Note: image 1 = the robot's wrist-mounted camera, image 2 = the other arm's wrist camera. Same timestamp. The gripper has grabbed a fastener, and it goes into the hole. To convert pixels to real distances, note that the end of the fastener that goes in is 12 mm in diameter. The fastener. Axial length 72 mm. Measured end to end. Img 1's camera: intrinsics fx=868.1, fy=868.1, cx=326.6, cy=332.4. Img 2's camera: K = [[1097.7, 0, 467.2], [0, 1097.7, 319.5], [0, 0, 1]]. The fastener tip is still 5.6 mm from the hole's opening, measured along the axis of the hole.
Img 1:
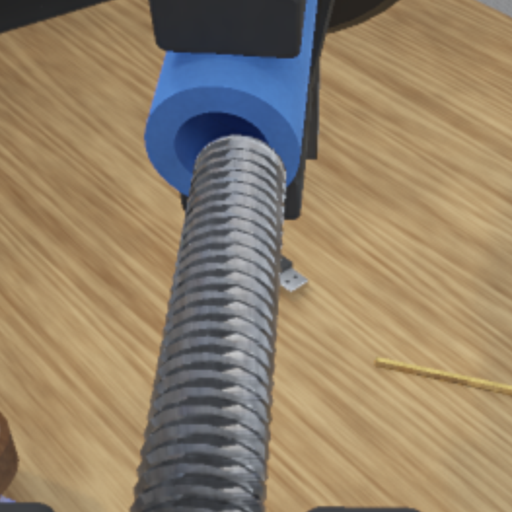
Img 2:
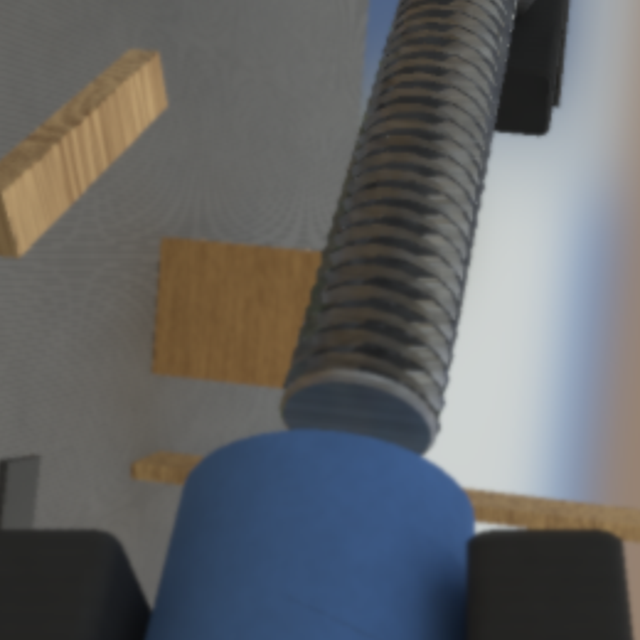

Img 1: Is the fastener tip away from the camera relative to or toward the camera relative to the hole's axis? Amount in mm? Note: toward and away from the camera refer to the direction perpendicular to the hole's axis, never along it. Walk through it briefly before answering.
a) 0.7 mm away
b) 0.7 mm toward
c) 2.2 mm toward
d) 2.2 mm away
Img 1: tip at (240, 172), hole at (222, 150)
Img 2: tip at (357, 426), hole at (329, 516)
Let g be the gap along the axis, d the offset away from img 1's camera, and s the offset to the right in img 1
s ≈ 2.7 mm
In img 1 it looks 2.1 mm out along the axis: 0.67 g + 0.74 d - 0.01 s = 2.1
In img 2 it looks 6.5 mm out along the axis: 0.85 g - 0.18 d + 0.49 s = 6.5
Solving: g = 5.6 mm, d = -2.2 mm
Answer: c
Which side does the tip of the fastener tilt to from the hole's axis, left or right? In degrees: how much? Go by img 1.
Left, 2 degrees
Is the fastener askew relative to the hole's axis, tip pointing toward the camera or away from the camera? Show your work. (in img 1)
If it were straight, the fastener would be seen about 43° from end-on
It's seen about 37° from end-on
Its rear end leans 43 - 37 = 6° toward the camera, so its tip points away from the camera
Answer: Away
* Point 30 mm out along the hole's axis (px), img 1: (188, 330)
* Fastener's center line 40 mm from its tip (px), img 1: (209, 427)
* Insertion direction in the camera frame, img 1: [0.06, -0.80, 0.60]
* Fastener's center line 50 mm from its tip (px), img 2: (455, 17)
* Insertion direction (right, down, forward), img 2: [-0.04, 0.74, -0.67]
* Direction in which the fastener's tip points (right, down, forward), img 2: [-0.13, 0.76, -0.63]
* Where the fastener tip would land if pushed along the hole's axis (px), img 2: (348, 493)
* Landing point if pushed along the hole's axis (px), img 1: (245, 142)
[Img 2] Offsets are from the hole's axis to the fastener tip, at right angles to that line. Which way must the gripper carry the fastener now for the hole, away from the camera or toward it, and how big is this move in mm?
Away from the camera, 3.3 mm.
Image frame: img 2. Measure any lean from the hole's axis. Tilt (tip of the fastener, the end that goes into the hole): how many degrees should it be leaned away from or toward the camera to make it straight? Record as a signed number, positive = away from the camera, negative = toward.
-4°
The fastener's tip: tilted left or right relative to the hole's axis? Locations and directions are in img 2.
Left
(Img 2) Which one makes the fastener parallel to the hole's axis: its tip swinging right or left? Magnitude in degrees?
Right, 5 degrees
